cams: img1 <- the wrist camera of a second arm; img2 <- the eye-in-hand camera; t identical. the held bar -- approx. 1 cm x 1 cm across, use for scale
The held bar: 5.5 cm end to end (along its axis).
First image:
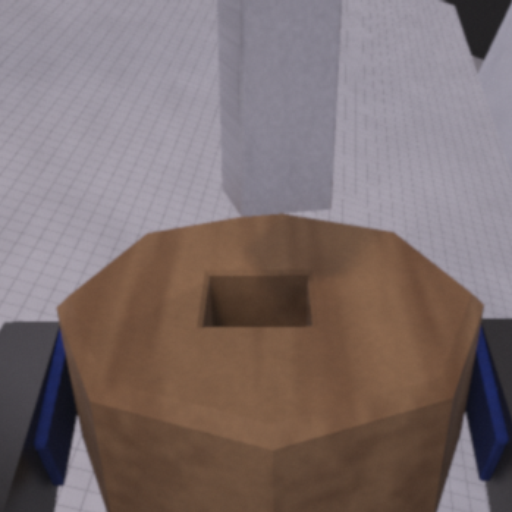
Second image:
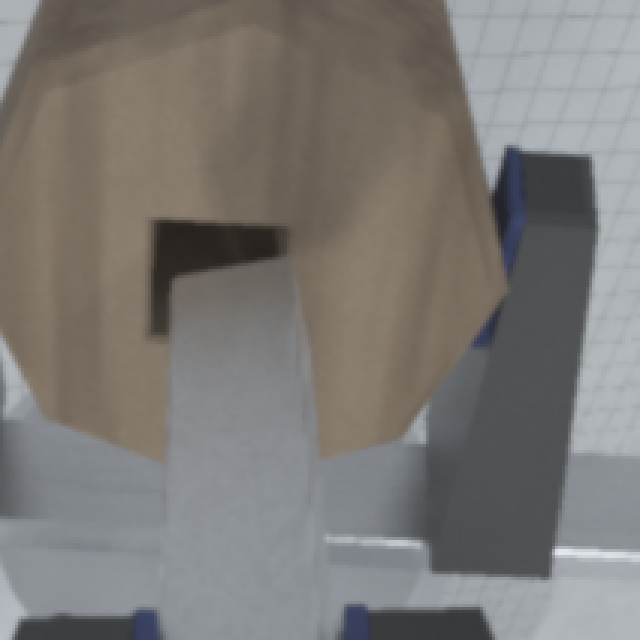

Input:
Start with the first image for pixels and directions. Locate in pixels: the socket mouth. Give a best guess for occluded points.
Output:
(258, 296)
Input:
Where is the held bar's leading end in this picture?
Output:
(275, 197)
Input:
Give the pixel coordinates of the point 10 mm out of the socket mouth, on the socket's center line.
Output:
(256, 214)
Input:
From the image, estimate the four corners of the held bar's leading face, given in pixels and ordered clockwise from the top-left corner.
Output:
(220, 187), (305, 181), (333, 209), (241, 216)
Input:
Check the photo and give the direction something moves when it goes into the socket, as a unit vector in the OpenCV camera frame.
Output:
[-0.01, 0.82, 0.58]
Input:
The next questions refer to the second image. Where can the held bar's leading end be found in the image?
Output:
(242, 321)
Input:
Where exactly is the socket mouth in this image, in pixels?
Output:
(217, 286)
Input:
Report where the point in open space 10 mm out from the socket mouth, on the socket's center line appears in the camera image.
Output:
(215, 352)
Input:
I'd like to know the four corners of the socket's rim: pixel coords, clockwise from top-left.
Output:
(152, 221), (290, 230), (278, 346), (149, 338)
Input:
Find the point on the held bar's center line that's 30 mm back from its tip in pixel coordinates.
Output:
(248, 545)
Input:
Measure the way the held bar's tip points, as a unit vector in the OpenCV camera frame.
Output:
[-0.02, -0.70, 0.72]
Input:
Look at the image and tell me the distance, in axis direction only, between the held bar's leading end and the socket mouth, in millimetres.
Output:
10 mm
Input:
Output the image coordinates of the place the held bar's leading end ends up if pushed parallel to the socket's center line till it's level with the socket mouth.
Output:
(243, 252)
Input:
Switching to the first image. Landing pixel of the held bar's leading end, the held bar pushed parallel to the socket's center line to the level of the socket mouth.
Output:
(275, 281)
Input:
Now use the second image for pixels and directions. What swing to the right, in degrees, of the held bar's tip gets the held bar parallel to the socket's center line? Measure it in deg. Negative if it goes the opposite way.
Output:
1
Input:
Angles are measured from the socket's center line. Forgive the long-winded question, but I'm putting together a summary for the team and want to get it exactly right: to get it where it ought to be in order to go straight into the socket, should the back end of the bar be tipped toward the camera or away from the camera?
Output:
Away
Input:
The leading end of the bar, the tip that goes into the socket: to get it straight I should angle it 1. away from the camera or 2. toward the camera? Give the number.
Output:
2
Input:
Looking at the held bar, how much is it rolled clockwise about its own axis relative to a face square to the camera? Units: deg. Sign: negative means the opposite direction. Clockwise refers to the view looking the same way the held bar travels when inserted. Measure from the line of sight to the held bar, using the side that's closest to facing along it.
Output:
-10
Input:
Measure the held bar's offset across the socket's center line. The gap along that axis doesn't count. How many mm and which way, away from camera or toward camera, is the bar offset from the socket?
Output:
3 mm toward the camera.
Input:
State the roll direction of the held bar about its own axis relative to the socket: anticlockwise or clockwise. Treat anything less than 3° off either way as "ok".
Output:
anticlockwise
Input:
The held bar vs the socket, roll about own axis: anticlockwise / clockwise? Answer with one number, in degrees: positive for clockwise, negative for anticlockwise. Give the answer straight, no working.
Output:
-15
